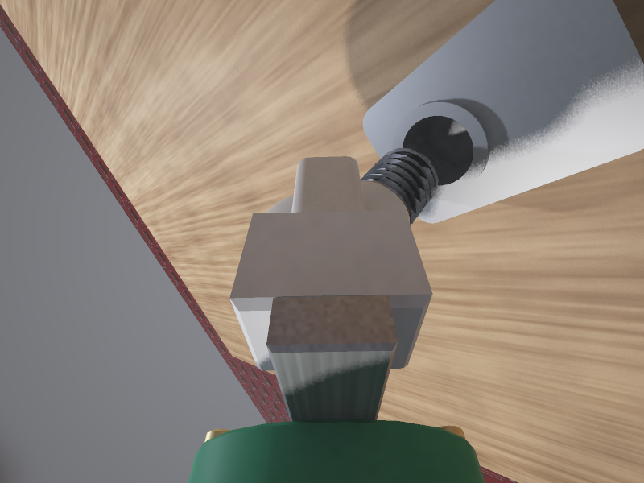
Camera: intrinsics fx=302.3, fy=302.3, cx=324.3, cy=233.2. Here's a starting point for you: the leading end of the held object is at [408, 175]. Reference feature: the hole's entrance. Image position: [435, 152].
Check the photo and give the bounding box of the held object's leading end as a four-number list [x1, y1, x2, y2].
[383, 148, 437, 199]
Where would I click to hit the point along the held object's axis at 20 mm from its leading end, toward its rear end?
[384, 203]
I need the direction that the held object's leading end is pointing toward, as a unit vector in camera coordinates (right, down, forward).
[0.59, -0.62, 0.52]
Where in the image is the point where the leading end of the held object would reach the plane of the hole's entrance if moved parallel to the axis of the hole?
[412, 171]
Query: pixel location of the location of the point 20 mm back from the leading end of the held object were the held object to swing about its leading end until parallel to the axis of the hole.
[385, 195]
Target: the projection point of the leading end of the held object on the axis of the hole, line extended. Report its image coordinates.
[431, 156]
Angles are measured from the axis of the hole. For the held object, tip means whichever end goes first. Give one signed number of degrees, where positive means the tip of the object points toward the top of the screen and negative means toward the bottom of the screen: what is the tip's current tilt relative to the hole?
10
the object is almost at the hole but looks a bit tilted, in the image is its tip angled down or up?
its tip is angled up.
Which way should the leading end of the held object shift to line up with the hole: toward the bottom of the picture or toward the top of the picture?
Up
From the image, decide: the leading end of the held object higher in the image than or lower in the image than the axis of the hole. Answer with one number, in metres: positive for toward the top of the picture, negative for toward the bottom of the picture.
-0.0102
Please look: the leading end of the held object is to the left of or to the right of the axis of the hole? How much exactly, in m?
Left, 0.0073 m
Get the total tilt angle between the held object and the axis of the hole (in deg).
10°
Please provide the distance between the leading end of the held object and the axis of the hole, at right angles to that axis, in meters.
0.0126 m
